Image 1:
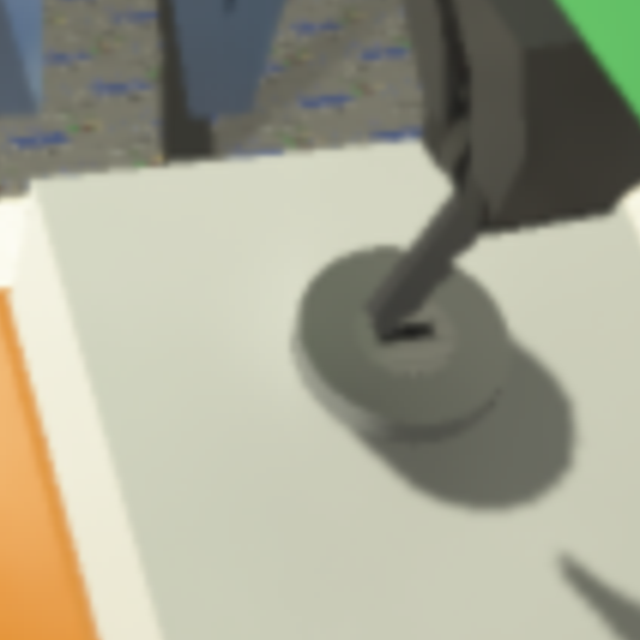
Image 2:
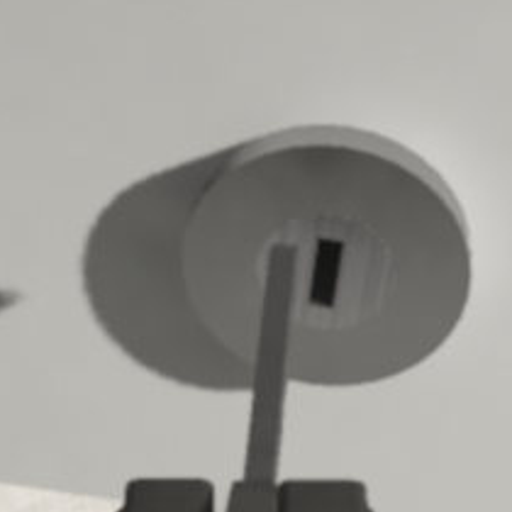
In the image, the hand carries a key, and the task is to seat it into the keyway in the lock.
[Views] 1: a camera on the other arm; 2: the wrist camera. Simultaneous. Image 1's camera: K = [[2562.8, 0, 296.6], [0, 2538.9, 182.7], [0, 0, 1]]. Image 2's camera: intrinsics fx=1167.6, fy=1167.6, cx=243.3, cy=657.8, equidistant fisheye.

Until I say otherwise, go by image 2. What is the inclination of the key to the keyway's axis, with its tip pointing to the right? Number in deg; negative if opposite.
-4

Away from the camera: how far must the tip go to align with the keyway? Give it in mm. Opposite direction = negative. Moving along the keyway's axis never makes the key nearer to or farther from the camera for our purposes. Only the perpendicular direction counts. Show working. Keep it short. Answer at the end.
Image 2: tip at (285, 252), keyway at (325, 273)
Image 1: tip at (380, 329), keyway at (405, 332)
Let g be the gap along the axis, d the offset away from image 2's camera, and s the offset to the right in image 2
s ≈ -4.2 mm
In image 2 it looks -1.4 mm out along the axis: 0.54 g + 0.84 d + 0.03 s = -1.4
In image 1 it looks -3.3 mm across the axis (right is positive): 0.84 d - 0.54 s = -3.3
Solving: g = 8.0 mm, d = -6.6 mm
So: +6.6

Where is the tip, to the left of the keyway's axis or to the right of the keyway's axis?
left

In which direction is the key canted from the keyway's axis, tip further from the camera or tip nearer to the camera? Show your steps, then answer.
Tip at (285, 252)
20 mm back along its center line: (266, 434)
If it were straight, that would be at (258, 381)
The difference has a component of 59.0 px further from the camera
At about 9.23 px/mm, that's 59.0 / 9.23 = 6.4 mm
Its tail end leans asin(6.4 / 20) = 19° that way, so its tip points nearer to the camera
So: nearer

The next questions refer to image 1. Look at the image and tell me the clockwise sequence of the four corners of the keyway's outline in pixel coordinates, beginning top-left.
(373, 328), (431, 321), (437, 337), (379, 344)

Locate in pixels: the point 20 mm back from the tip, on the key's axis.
(457, 229)

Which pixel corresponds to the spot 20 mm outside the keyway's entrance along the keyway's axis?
(440, 243)

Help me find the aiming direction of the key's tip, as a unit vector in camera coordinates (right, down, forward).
[-0.47, 0.67, 0.58]

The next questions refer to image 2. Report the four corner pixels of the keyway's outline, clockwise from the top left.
(317, 237), (344, 241), (333, 308), (307, 304)

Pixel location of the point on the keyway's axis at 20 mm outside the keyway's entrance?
(306, 393)

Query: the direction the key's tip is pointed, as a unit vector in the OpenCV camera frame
[0.10, -0.94, 0.33]

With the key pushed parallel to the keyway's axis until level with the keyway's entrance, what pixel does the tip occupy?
(294, 211)

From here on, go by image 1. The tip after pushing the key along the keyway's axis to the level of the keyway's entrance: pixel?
(367, 363)

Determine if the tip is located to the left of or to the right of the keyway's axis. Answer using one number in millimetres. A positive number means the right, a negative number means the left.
-3.3

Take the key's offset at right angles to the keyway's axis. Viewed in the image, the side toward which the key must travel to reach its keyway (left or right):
Right
